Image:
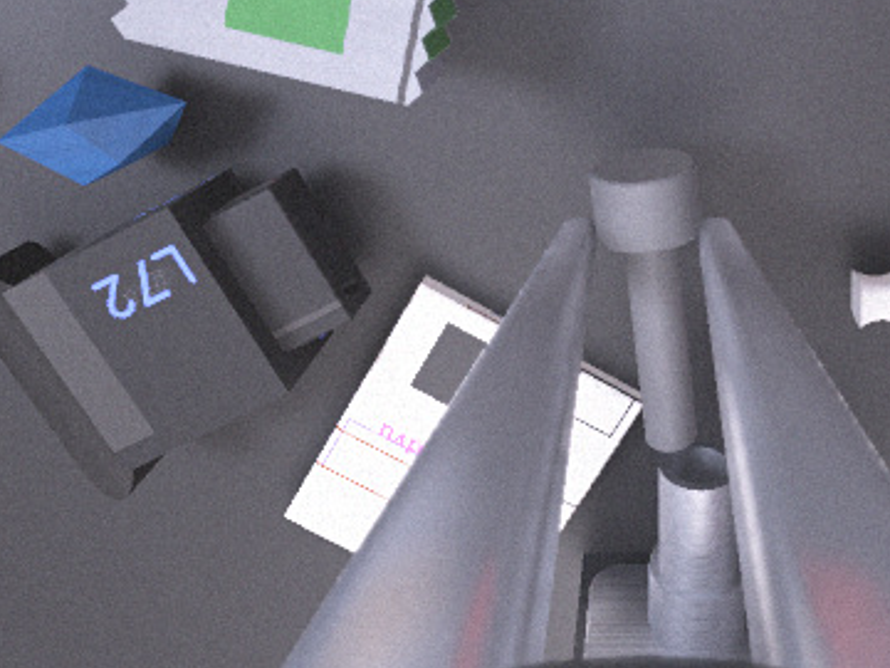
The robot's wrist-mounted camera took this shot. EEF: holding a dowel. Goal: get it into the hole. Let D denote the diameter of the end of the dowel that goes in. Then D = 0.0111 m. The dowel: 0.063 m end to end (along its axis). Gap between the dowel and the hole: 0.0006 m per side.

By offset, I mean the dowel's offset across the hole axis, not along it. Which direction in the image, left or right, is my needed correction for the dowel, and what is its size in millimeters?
Right, 5.7 mm
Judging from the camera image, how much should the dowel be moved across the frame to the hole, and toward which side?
5.7 mm toward the right
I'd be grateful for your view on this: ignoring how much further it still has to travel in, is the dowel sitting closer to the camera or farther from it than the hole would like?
farther
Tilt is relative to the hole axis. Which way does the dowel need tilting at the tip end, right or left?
Left
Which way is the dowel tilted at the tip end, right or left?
Right
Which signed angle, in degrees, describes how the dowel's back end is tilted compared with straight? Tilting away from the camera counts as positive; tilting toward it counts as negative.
-2°
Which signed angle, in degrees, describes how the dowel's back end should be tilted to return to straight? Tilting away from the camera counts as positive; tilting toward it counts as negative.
+2°
